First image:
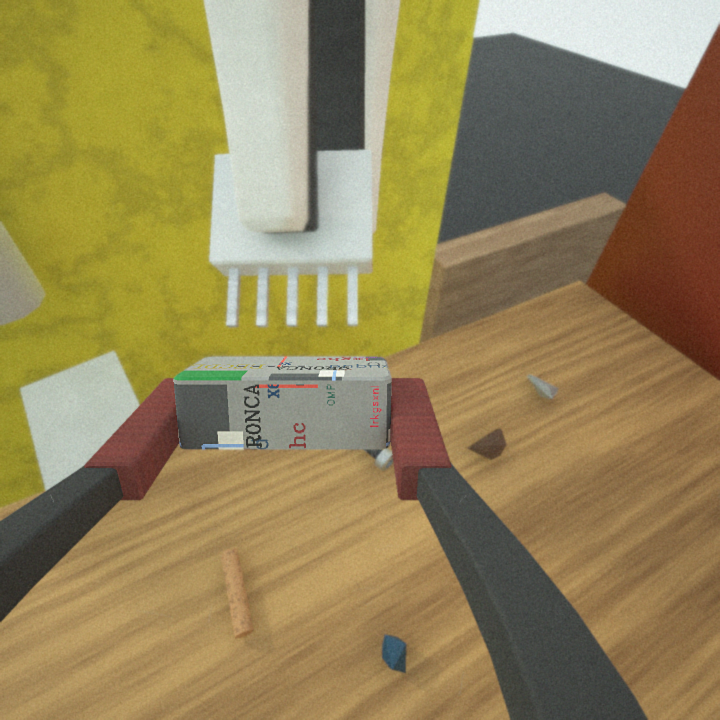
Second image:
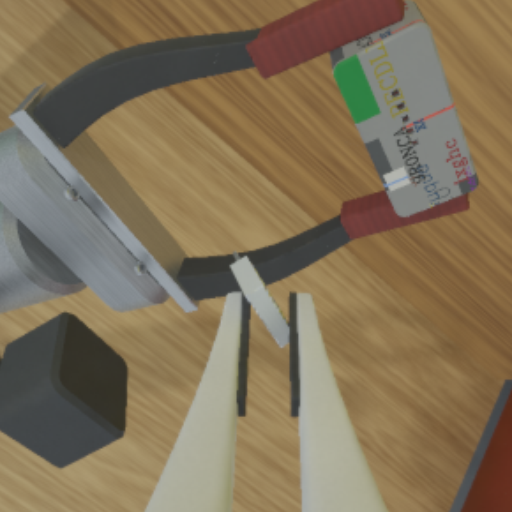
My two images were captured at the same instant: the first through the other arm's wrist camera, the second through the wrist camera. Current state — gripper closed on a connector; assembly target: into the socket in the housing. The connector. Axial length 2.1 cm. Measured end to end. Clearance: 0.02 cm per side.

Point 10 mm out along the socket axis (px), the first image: (269, 323)
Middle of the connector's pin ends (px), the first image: (292, 325)

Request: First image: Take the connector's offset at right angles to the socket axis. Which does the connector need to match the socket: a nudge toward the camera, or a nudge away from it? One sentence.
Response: It needs a nudge away from the camera.

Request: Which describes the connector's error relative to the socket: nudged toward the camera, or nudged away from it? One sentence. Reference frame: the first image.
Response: It's nudged toward the camera.
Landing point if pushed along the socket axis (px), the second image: (249, 233)

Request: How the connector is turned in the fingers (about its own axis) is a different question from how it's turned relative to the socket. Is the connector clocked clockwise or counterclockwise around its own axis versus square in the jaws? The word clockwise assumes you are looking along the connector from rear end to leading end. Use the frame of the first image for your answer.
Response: Counterclockwise
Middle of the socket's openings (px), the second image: (405, 119)
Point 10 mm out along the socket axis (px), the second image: (413, 140)
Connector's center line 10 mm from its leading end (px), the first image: (294, 243)

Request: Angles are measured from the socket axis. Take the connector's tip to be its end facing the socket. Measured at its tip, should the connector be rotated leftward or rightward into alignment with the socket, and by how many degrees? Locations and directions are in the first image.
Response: Rightward, 4°

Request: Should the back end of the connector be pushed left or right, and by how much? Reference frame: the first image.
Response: Left, 4°

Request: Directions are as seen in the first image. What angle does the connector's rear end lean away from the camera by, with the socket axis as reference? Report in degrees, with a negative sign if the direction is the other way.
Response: 20

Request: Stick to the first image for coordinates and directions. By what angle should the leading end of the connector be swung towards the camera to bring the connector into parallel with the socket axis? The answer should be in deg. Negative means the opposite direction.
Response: -20
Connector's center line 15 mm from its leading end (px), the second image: (265, 304)
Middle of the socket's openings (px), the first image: (271, 365)
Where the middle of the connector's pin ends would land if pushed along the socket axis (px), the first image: (296, 455)

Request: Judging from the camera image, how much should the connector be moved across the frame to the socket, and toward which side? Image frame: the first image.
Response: 3.4 mm toward the left

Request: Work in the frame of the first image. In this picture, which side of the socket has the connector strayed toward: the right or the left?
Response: It has strayed toward the right.
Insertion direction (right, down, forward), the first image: [0.00, 0.98, 0.21]

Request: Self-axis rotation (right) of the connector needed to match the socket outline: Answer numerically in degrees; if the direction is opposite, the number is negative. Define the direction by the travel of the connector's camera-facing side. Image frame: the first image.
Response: 3
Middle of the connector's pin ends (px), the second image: (247, 272)

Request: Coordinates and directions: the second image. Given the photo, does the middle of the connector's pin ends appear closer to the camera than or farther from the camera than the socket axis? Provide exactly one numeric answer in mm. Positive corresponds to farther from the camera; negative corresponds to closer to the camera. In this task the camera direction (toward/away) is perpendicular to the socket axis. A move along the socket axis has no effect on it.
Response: 27.6

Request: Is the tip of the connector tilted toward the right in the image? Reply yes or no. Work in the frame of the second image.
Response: no

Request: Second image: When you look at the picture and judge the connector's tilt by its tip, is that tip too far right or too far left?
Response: The tip is too far left.
